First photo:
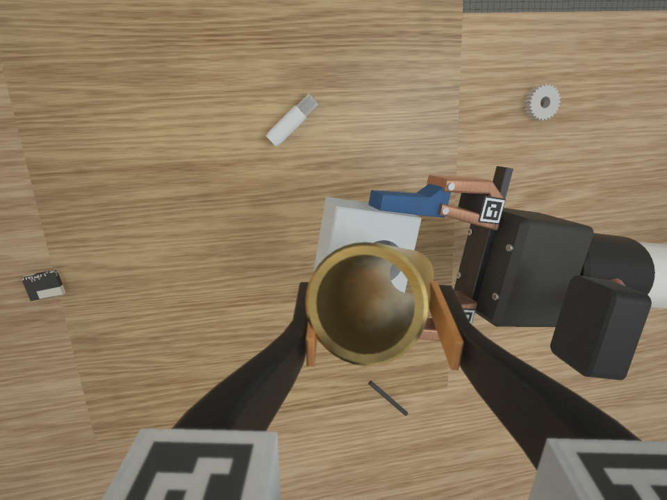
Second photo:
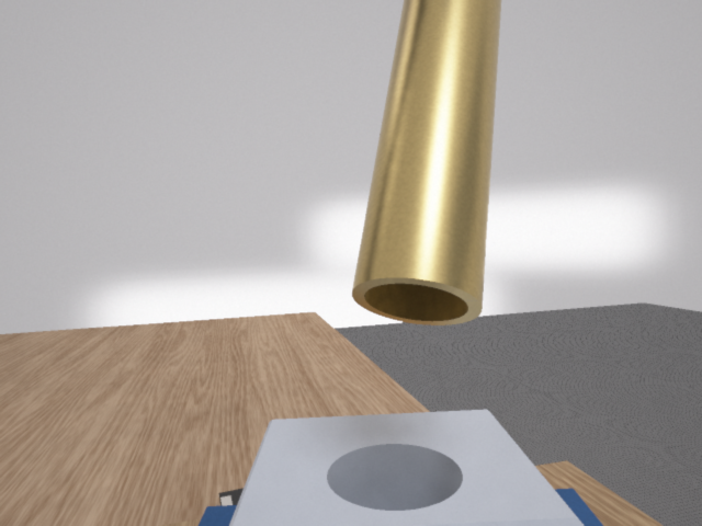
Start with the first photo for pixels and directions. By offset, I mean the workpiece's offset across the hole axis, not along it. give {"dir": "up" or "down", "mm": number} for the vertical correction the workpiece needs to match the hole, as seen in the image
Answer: {"dir": "down", "mm": 4.4}
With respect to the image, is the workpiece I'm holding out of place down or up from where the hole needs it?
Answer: up
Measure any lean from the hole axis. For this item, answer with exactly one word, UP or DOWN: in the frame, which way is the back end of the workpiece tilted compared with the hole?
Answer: UP
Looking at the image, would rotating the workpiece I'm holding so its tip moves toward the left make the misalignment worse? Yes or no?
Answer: No
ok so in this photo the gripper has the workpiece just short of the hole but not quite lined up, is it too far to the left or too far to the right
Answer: too far to the right
